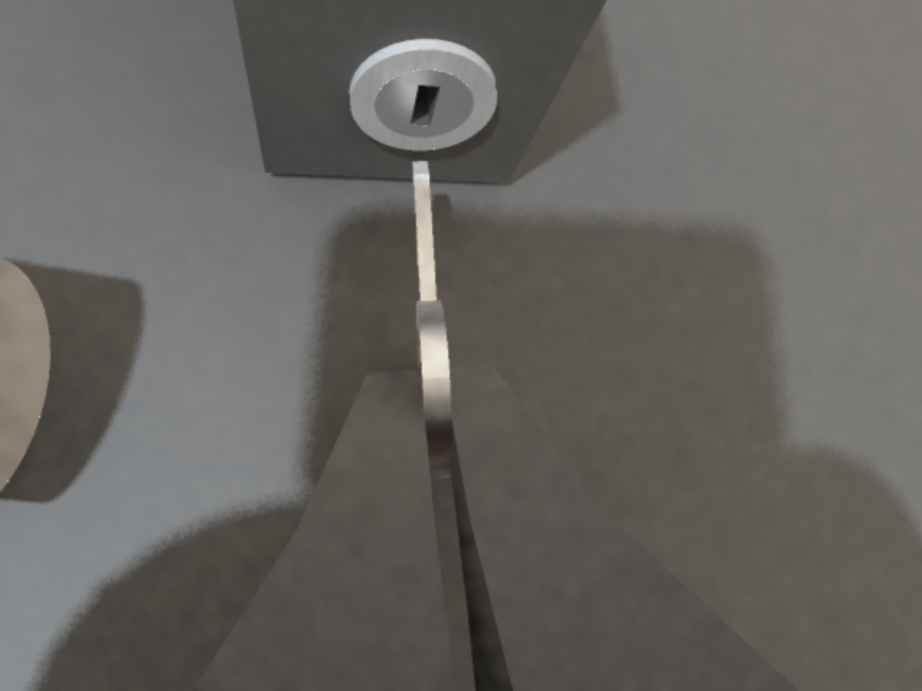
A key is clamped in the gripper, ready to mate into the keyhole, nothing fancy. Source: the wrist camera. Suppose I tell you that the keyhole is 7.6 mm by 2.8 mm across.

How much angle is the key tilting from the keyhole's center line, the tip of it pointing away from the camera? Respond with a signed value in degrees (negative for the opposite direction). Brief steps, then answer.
If it were straight, the key would be seen about 57° from end-on
It's seen about 62° from end-on
Its back end leans 62 - 57 = 5° further from the camera, so its tip points nearer to the camera
So: -5

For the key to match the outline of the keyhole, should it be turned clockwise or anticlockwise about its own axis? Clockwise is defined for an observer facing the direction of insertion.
Clockwise

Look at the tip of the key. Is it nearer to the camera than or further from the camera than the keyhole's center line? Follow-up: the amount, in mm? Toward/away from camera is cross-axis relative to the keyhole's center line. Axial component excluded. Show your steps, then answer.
Tip at x=419, y=165, keyhole at x=424, y=106
Gap along the axis ≈ 4.5 mm
Pushed straight in, it lands at x=417, y=137
Its miss has a component of 30.3 px further from the camera
Scale that way ≈ 4.86 px/mm
Offset = 30.3 / 4.86 = 6.2 mm
So: Further, 6.2 mm
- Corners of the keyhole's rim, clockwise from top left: x=418, y=84, x=440, y=86, x=430, y=125, x=409, y=124
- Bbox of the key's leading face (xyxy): [412, 161, 427, 168]
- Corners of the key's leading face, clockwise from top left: x=412, y=161, x=427, y=161, x=426, y=168, x=412, y=168
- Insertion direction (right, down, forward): [-0.09, -0.97, 0.24]
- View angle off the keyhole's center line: 52°
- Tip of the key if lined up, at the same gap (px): x=427, y=136
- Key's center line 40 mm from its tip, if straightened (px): x=444, y=457
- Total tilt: 6°
